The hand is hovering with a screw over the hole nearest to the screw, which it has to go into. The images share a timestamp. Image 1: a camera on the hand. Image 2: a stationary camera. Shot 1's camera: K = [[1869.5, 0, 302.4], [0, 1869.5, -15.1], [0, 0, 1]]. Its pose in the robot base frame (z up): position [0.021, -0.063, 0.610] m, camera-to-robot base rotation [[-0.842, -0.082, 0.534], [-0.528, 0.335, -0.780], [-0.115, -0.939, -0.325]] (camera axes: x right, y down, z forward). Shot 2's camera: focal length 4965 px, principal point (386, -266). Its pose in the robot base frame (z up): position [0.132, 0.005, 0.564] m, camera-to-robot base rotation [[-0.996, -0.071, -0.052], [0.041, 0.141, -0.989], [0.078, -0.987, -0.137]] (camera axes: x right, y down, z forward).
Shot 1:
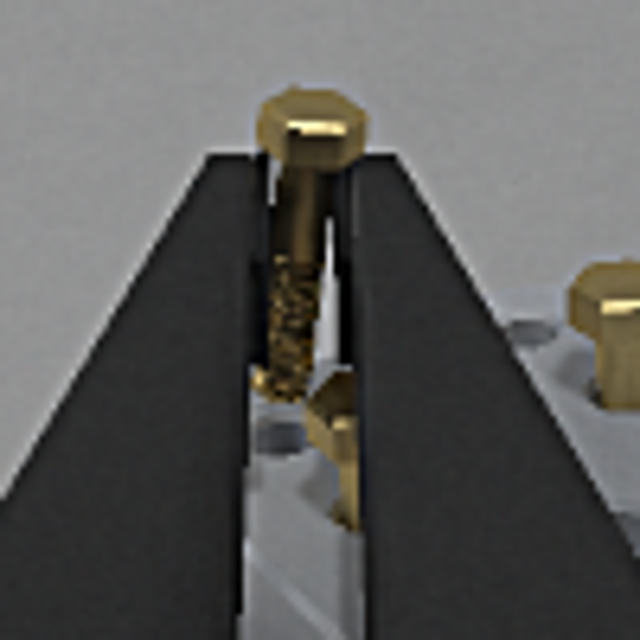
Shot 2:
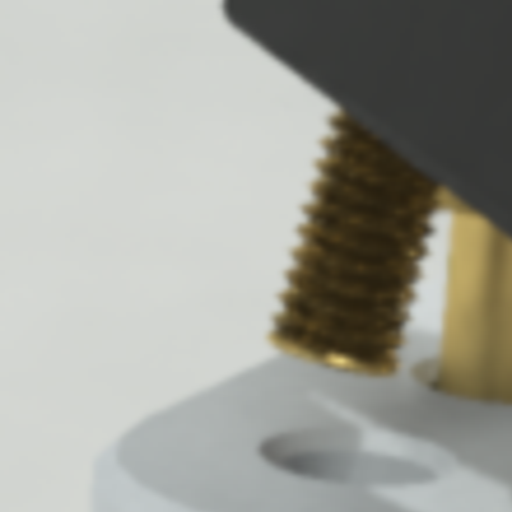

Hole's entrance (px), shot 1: (284, 433)
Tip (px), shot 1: (281, 389)
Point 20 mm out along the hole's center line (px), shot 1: (260, 257)
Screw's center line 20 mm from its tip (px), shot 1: (302, 214)
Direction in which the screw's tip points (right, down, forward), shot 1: [-0.11, 0.94, 0.33]
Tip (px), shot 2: (331, 358)
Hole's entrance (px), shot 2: (358, 456)
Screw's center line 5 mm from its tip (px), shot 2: (362, 243)
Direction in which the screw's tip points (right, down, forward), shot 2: [-0.26, 0.97, 0.01]
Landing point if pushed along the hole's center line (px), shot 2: (324, 438)
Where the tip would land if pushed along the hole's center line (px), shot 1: (285, 418)
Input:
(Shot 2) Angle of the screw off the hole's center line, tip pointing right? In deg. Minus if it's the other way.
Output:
-11
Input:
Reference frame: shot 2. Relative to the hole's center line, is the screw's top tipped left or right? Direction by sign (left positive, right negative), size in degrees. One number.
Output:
-11
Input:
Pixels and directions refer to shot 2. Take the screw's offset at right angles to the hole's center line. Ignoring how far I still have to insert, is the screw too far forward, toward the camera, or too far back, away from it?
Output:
It's too far back.
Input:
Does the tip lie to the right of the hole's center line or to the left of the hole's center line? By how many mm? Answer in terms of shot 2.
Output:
1.5 mm left
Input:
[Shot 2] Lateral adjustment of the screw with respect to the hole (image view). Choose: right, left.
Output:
Right
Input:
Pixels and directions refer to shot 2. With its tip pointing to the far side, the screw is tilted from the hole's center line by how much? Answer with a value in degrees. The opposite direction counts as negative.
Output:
-7
